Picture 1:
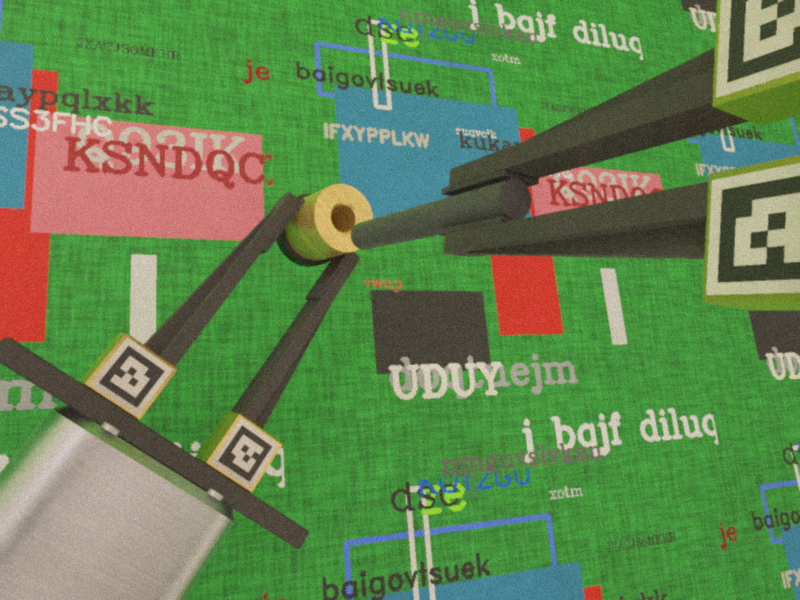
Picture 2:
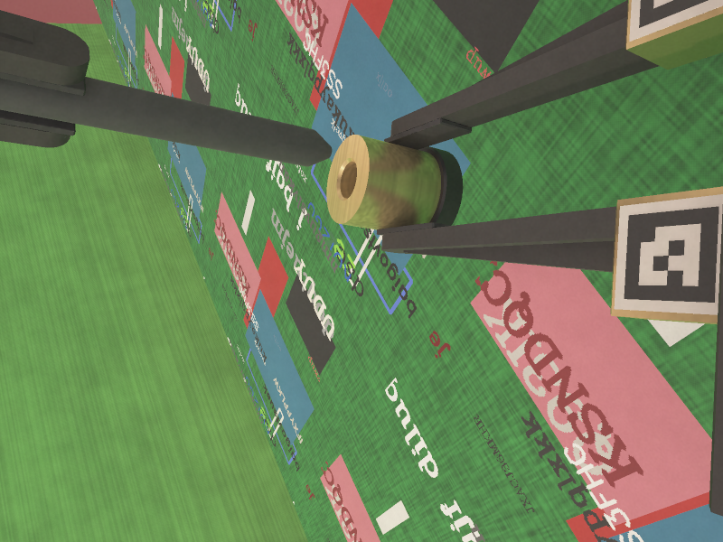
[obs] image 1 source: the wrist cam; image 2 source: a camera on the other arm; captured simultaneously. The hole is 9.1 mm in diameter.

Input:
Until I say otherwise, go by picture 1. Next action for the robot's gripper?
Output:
Swing the gripped item's back end 7.7 deg away from the camera, pivoting on its tip. Move the gripped item 0.0068 m up in the image and 0.0043 m away from the camera. Then slide it straight in.
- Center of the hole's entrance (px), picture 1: (344, 217)
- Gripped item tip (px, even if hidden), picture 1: (355, 237)
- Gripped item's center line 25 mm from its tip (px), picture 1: (396, 227)
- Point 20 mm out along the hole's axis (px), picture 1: (380, 204)
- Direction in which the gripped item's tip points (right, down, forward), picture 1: [-0.48, 0.02, 0.88]
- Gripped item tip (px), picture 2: (328, 152)
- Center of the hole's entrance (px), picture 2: (346, 179)
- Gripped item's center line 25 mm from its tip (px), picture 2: (222, 129)
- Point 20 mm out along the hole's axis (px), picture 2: (268, 163)
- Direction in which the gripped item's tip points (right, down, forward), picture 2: [0.81, 0.05, 0.58]
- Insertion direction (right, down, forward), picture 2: [0.88, 0.11, 0.47]
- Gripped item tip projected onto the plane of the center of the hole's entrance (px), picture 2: (362, 159)
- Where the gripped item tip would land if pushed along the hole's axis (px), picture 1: (340, 242)
